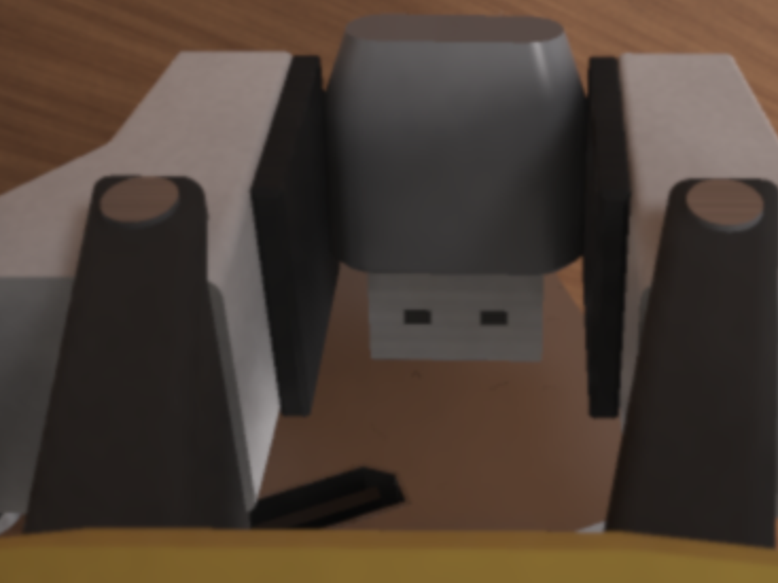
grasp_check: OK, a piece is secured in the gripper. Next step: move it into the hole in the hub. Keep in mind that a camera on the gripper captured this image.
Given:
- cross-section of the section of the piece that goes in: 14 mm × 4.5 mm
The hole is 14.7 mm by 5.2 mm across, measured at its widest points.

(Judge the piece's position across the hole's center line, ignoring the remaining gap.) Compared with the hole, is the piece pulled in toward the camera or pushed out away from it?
Pushed out

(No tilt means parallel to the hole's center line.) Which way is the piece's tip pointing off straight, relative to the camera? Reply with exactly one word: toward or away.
toward

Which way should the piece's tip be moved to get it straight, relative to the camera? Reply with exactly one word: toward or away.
away

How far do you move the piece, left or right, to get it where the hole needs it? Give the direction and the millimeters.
13.0 mm left

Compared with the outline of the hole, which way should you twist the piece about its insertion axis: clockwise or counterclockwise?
Twist it counterclockwise.

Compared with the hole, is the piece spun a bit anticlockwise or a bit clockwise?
clockwise

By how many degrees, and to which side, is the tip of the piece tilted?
2° to the left

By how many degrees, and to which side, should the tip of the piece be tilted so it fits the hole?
2° to the right

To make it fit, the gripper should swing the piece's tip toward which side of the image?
Right
